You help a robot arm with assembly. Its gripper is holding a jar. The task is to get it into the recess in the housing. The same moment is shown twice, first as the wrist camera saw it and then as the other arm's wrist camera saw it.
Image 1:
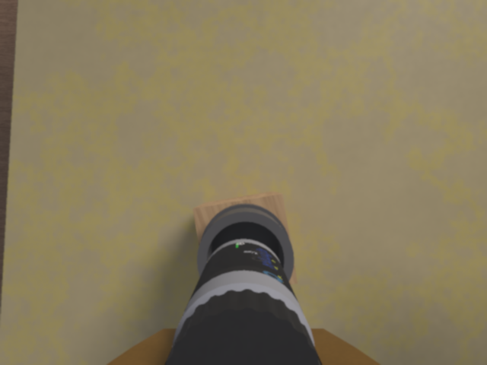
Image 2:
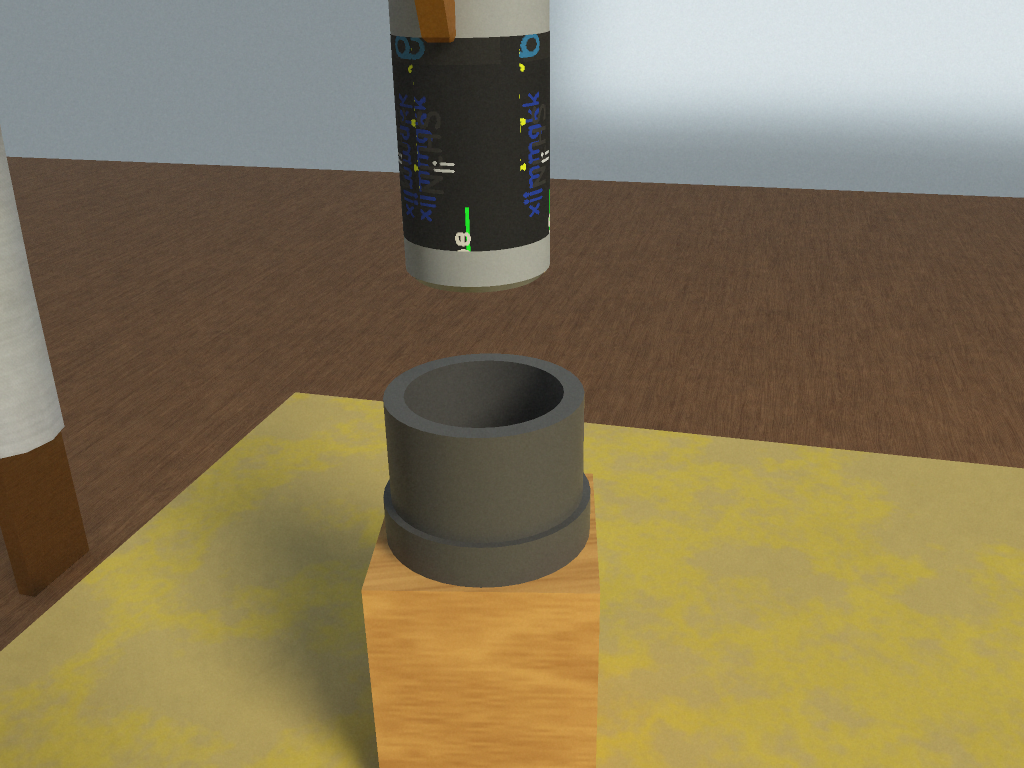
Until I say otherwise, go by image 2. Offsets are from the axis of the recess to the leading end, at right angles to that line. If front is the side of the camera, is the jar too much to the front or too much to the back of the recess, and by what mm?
Too much to the back, 1 mm.

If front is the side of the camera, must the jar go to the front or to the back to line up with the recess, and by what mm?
To the front, 1 mm.
